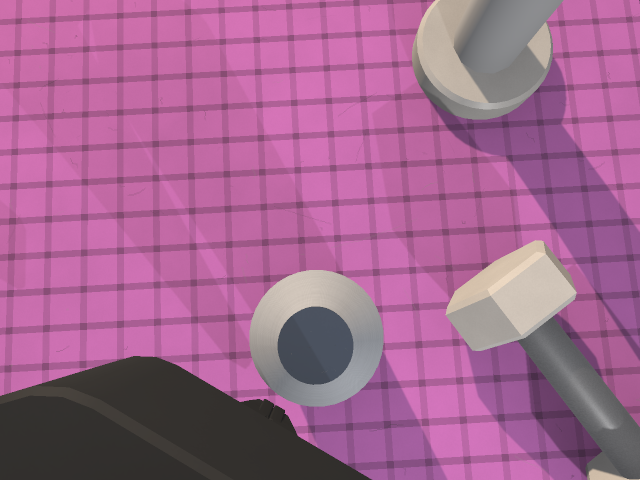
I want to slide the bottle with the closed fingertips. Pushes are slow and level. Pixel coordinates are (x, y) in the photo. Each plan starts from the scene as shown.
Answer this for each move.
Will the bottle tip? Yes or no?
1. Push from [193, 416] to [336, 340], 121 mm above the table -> Yes
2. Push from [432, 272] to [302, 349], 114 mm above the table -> Yes
